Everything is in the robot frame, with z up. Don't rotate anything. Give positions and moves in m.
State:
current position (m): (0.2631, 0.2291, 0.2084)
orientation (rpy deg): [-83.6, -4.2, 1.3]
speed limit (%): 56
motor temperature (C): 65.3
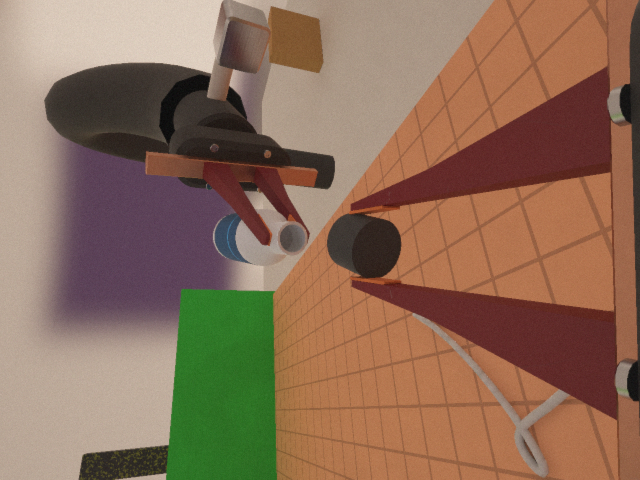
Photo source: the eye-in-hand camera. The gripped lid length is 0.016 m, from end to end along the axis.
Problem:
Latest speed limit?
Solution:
56%

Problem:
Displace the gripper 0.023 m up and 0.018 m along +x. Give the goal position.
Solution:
(0.2811, 0.2291, 0.2314)
